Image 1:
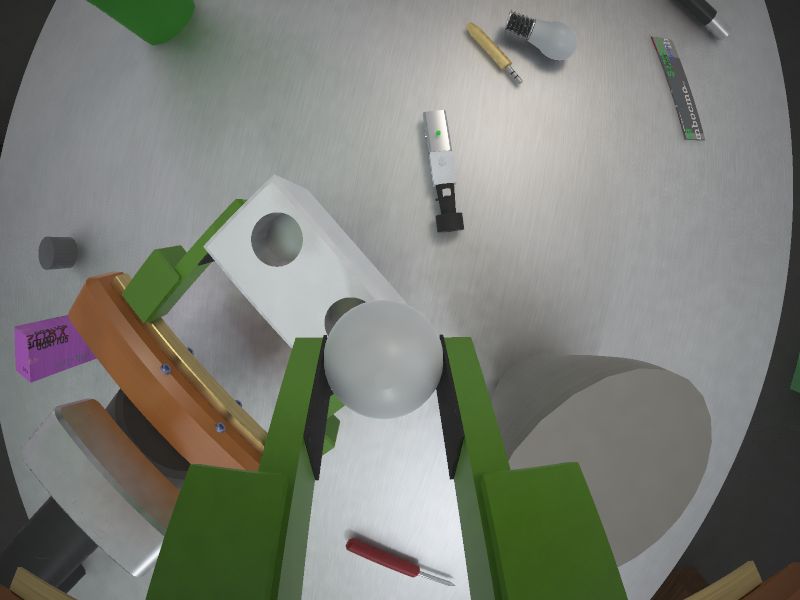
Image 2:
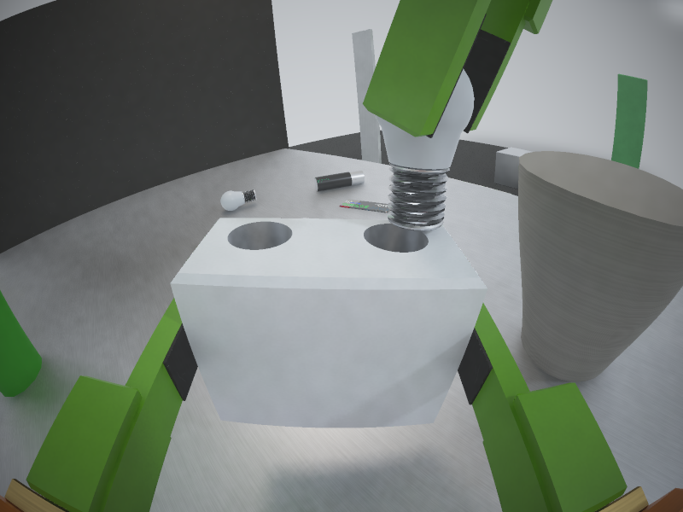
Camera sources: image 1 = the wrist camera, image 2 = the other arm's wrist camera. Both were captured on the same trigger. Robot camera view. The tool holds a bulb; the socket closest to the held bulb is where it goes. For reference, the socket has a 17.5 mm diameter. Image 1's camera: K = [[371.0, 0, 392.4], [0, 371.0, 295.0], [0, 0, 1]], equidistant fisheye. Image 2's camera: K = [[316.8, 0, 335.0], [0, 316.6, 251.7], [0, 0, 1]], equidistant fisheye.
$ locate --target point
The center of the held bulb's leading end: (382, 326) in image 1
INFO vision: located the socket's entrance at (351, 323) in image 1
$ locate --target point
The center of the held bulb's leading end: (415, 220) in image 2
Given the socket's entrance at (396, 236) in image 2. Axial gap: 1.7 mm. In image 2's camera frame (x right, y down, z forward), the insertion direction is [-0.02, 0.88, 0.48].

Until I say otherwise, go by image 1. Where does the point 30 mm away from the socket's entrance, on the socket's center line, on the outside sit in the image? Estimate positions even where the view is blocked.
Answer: (341, 355)
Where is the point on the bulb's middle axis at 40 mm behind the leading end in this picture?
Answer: (383, 366)
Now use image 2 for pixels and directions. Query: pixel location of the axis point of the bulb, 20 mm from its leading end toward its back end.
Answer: (420, 152)
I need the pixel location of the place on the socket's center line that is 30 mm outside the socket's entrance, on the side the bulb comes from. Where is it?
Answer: (407, 122)
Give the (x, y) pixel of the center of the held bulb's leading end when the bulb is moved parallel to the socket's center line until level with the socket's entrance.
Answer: (414, 226)
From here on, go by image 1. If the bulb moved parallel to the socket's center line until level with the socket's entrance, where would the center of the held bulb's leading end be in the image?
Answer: (382, 325)
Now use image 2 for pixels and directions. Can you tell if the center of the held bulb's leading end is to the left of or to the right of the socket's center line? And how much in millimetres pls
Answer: Right, 5 mm
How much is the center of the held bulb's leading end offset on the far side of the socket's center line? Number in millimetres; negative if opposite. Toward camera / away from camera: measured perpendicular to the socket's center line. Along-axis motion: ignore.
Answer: 9
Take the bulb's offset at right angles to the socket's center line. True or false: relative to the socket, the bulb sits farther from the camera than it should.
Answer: True
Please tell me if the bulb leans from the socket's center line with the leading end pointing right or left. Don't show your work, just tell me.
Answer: Right
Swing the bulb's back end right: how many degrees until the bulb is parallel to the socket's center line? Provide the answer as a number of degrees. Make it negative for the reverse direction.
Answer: 3
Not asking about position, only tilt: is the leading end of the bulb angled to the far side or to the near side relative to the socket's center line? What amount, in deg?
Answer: Near side, 2°
